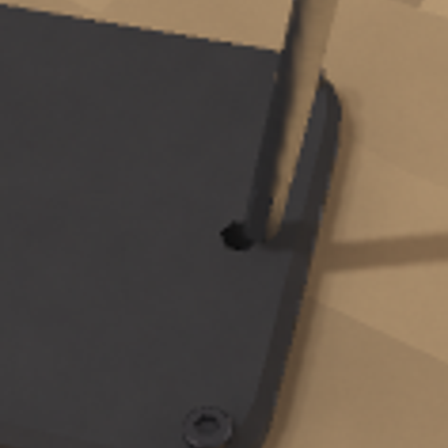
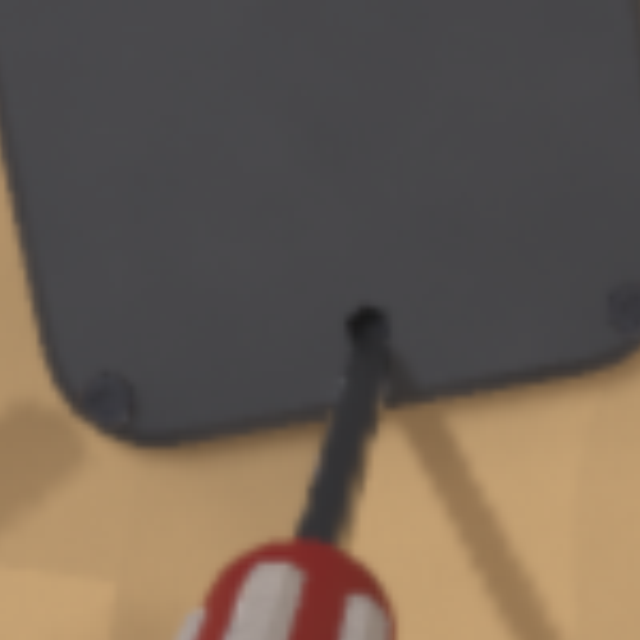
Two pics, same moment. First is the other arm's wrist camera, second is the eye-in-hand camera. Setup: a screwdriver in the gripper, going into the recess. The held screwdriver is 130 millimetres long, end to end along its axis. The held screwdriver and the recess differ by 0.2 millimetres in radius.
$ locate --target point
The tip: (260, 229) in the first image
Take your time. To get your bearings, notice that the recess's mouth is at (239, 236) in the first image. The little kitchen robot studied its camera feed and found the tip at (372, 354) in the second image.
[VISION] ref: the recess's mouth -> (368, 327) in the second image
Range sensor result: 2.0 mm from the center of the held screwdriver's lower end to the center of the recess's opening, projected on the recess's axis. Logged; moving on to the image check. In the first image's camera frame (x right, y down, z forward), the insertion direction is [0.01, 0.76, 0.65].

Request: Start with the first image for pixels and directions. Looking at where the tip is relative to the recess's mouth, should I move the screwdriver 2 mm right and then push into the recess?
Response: No. That move goes the wrong way. Swing the screwdriver's rear end 7° left and 5° farther from the camera, pivoting on its tip. Turn it 11° counterclockwise, as seen from its rear end. Shift the screwdriver 2 mm left. Then slide it straight in.
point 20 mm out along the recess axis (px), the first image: (239, 120)
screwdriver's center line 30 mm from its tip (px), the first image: (299, 68)
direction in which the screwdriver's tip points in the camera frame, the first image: [-0.10, 0.69, 0.72]
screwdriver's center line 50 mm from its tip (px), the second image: (334, 497)
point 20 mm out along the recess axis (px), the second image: (365, 340)
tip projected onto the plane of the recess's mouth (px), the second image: (372, 352)
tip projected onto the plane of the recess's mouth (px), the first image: (259, 239)
